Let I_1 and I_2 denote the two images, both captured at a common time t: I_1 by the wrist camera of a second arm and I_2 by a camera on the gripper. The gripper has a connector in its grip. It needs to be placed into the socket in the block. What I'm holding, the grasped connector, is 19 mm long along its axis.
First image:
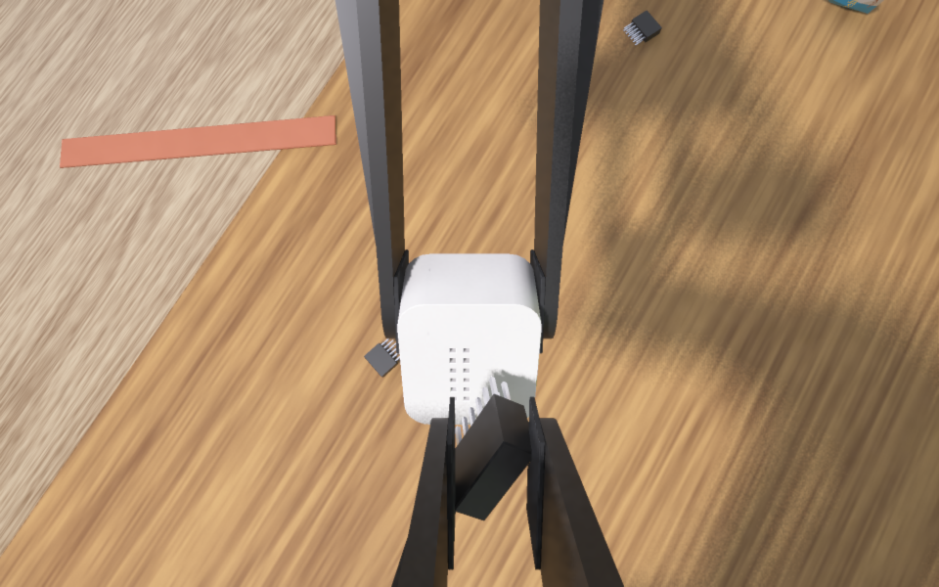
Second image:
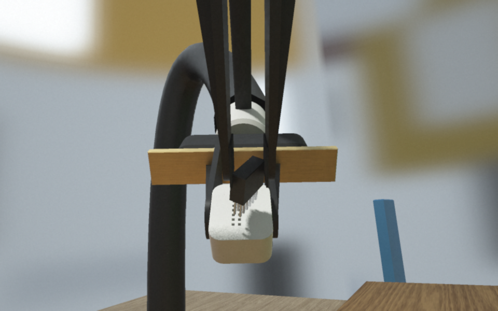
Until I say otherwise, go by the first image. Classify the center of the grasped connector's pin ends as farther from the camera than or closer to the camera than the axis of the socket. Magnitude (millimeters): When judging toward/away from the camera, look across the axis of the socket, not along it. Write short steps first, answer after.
The first image: leading end at (480, 406), socket at (459, 375)
The second image: leading end at (245, 206), socket at (236, 212)
Let g be the gap along the axis, d the offset away from the first image's camera, and s the offset to the right in the first image
s ≈ 3.8 mm
In the first image it looks 5.5 mm out along the axis: 0.7 g + 0.71 d - 0.02 s = 5.5
In the second image it looks 2.1 mm out along the axis: 0.66 g - 0.75 d - 0.04 s = 2.1
Solving: g = 5.8 mm, d = 2.1 mm
=> 2.1 mm farther
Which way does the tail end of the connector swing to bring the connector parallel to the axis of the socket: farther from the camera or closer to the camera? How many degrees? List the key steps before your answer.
Leading end at (480, 406)
10 mm back along its center line: (486, 443)
If it were straight, that would be at (481, 449)
The difference has a component of 5.2 px closer to the camera
At about 3.81 px/mm, that's 5.2 / 3.81 = 1.4 mm
Its tail end leans asin(1.4 / 10) = 8° that way, so its leading end points farther from the camera
=> 8° farther
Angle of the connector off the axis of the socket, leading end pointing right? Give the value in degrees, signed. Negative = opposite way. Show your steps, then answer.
Leading end at (480, 406)
10 mm back along its center line: (486, 443)
If it were straight, that would be at (481, 449)
The difference has a component of 5.6 px right
At about 5.83 px/mm, that's 5.6 / 5.83 = 1.0 mm
Its tail end leans asin(1.0 / 10) = 6° that way, so its leading end points left
=> -6
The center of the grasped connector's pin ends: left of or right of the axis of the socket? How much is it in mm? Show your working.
Leading end at (480, 406), socket at (459, 375)
Gap along the axis ≈ 5.8 mm
Pushed straight in, it lands at (479, 383)
Its miss has a component of 20.0 px right
Scale that way ≈ 5.23 px/mm
Offset = 20.0 / 5.23 = 3.8 mm
=> 3.8 mm right
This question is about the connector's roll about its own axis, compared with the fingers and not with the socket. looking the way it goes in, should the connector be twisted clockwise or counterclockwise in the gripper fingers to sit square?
counterclockwise
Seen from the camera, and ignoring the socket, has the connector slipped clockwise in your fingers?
Yes
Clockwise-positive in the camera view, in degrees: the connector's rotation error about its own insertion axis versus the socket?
30°
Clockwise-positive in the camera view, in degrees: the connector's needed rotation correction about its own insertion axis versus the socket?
-30°
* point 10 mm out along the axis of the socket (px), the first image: (459, 415)
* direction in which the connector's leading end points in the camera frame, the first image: [-0.10, -0.48, 0.87]
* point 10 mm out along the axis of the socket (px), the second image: (235, 195)
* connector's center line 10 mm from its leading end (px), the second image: (247, 186)
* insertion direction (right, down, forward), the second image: [0.01, 0.78, 0.63]
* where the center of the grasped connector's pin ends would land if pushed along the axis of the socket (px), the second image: (245, 216)
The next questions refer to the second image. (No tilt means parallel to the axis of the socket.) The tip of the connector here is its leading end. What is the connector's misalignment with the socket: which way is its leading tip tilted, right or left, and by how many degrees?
Left, 6 degrees
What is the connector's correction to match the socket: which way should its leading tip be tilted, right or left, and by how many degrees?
Right, 6 degrees
